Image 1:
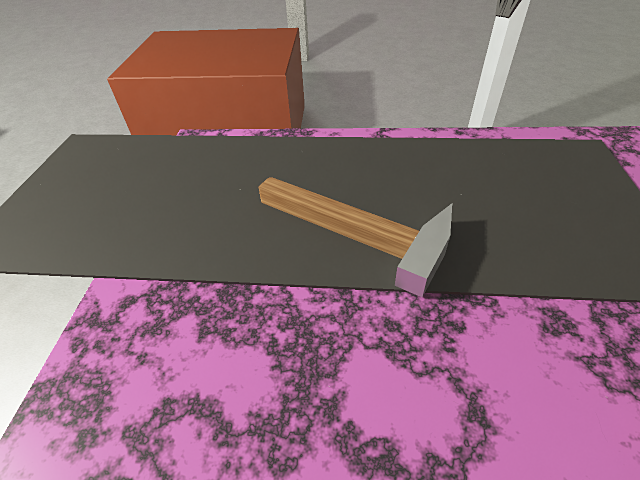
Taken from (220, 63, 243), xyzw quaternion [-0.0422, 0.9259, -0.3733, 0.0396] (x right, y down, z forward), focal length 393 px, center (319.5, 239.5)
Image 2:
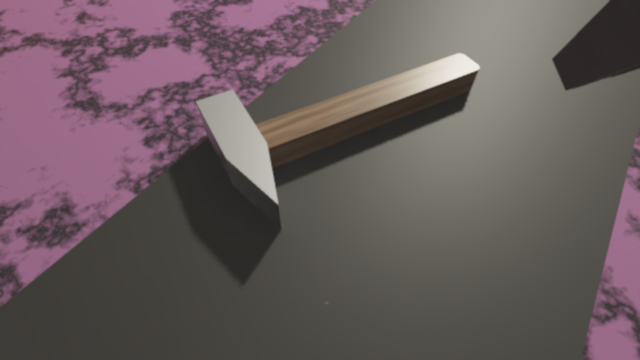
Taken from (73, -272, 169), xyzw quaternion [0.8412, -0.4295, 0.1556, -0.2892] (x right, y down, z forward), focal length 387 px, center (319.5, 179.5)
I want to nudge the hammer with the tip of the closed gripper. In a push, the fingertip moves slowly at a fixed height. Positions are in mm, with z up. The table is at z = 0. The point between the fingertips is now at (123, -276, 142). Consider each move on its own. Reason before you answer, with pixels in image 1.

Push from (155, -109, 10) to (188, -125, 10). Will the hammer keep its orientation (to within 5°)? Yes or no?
Center of mass: (416, 247)
Path: (450, 298) to (401, 277)
Looking along the push, its line passes 34 mm left of the center of mass.
Pushing on the left turns it clockwise.
Answer: No

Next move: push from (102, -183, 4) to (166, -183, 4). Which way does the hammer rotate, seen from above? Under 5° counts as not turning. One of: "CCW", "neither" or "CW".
Center of mass: (416, 247)
Path: (503, 234) to (425, 230)
Looking along the push, its line passes 27 mm right of the center of mass.
Pushing on the right turns it counterclockwise.
Answer: CCW

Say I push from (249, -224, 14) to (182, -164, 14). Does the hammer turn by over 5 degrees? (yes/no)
Center of mass: (416, 247)
Path: (332, 188) to (408, 238)
Looking along the push, its line passes 1 mm left of the center of mass.
The fingertip meets that side 74° from head-on, so it slides along it, and the force ends up right of the center of mass.
That turns it counterclockwise.
Answer: yes

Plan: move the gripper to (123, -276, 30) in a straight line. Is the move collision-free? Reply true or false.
Path of the gripper's tip: (502, 16) to (468, 145)
Height above the table: 142 mm to 30 mm
Nothing is in the way.
Answer: true

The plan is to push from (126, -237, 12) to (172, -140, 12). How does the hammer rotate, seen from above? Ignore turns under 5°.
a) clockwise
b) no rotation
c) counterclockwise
Center of mass: (416, 247)
Path: (466, 186) to (423, 262)
Looking along the push, its line passes 11 mm left of the center of mass.
Pushing on the left turns it clockwise.
Answer: a

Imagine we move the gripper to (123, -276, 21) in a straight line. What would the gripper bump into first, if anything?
Path of the gripper's tip: (502, 16) to (465, 153)
Height above the table: 142 mm to 21 mm
Nothing is in the way.
Answer: Nothing
